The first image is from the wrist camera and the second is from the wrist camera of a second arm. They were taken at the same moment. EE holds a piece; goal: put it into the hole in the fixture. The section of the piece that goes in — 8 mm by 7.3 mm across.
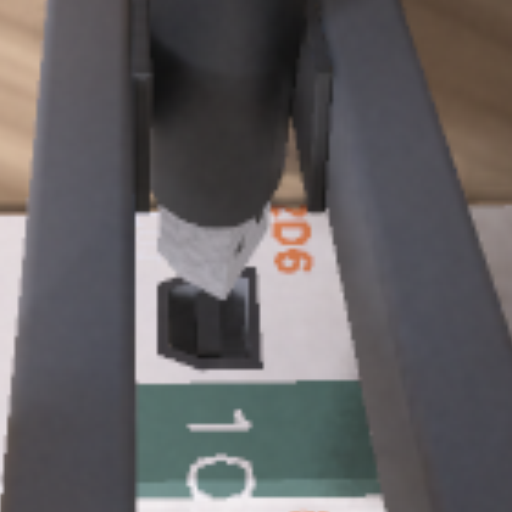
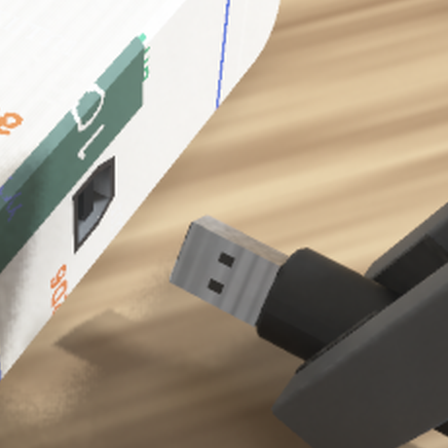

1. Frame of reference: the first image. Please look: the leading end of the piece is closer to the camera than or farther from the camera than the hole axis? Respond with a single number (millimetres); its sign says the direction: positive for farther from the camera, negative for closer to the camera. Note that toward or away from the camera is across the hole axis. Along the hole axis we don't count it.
0.0
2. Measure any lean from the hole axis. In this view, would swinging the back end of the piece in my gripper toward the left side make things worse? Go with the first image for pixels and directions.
No
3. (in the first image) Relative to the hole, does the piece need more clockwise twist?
No.
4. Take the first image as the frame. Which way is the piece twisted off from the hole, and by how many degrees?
Clockwise, 31.1°
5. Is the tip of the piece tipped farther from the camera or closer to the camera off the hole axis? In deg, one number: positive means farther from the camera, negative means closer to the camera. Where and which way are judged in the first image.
-2.0
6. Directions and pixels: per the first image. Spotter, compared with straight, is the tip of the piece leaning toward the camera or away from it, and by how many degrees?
Toward the camera, 2.0°
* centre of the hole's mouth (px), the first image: (208,318)
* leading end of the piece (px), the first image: (209,247)
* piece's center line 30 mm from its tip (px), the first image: (225,35)
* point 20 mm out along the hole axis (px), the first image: (208,210)
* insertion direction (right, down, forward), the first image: [0.04, 0.66, 0.75]
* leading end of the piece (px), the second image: (191,244)
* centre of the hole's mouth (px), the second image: (94,200)
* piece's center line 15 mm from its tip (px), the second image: (301,302)
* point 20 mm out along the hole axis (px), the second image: (239,266)
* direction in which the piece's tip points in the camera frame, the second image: [-0.84, -0.48, 0.27]
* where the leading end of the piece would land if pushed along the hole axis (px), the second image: (93,201)
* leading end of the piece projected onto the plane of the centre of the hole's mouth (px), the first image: (209,318)
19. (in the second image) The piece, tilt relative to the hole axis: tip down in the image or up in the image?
up
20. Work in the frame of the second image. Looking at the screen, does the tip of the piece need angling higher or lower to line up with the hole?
Lower
